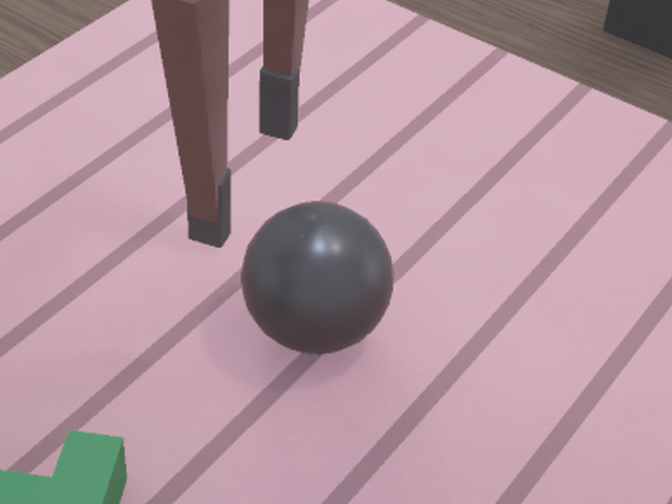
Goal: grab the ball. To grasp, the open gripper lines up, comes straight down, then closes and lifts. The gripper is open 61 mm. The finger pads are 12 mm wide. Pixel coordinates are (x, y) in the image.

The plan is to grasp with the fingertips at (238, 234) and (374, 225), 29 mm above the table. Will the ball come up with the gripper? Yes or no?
No
